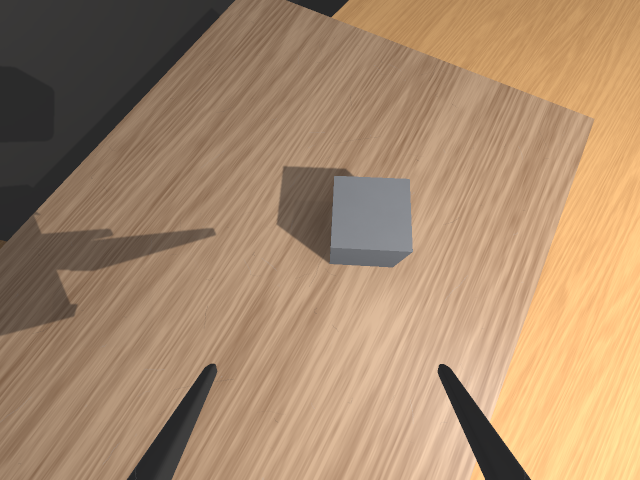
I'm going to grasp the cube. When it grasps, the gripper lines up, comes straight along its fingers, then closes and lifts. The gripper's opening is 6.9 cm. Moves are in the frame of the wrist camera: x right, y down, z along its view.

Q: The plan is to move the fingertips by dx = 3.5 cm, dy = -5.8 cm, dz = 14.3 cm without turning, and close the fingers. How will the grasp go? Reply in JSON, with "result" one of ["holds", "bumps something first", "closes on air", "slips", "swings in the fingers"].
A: {"result": "holds"}

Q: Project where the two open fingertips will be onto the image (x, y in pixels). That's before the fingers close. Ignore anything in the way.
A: (323, 218) and (404, 218)

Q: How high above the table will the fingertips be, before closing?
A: 2.0 cm
